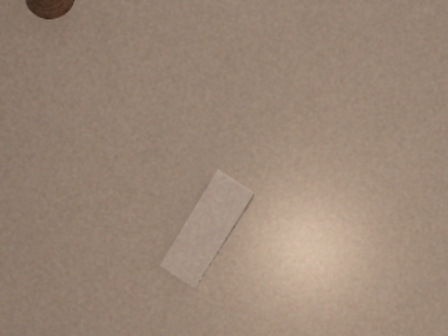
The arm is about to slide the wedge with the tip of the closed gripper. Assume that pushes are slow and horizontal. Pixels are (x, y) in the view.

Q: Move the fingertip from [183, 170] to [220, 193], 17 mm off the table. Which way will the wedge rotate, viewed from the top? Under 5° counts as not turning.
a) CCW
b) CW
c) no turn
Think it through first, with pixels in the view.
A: In the view, it goes mostly right.
The center of mass is at [214, 218].
The push's line passes above the center of mass.
Pushing right, above the center of mass, turns it clockwise.
Answer: b
